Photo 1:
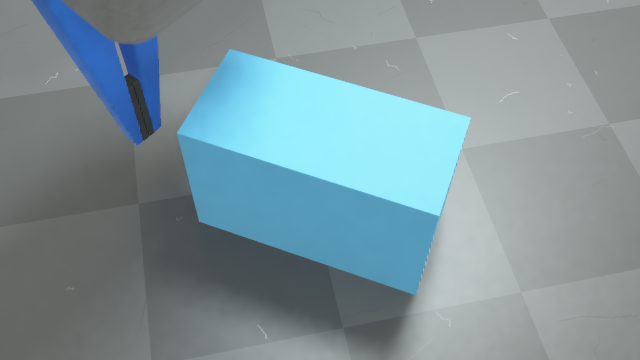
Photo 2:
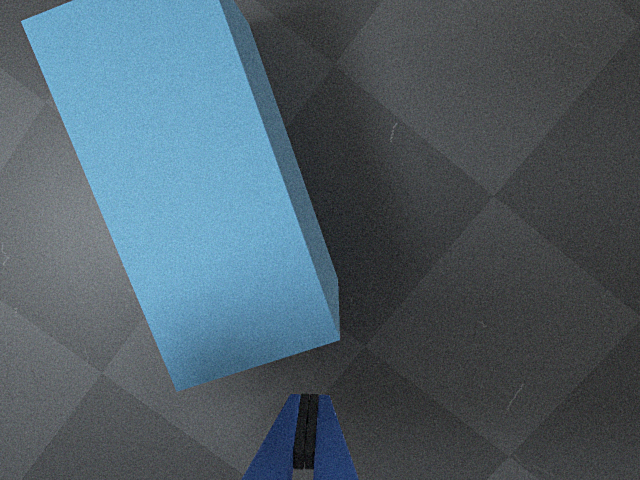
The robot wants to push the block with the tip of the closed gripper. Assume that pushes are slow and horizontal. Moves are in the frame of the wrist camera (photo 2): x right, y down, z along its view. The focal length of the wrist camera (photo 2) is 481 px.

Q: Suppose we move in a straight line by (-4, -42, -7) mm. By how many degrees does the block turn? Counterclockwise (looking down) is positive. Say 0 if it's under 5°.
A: 7

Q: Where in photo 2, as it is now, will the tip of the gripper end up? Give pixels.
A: (292, 229)

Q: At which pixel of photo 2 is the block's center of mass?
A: (217, 181)
